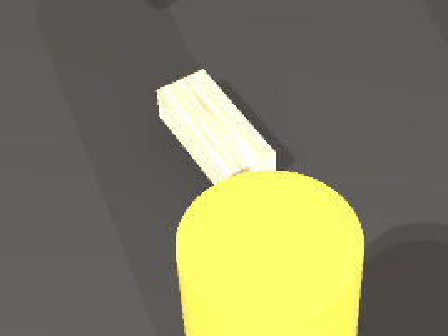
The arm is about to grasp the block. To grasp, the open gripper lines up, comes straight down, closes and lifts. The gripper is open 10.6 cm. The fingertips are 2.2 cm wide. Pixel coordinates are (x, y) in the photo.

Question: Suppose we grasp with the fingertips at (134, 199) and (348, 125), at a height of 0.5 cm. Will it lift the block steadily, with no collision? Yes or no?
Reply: Yes
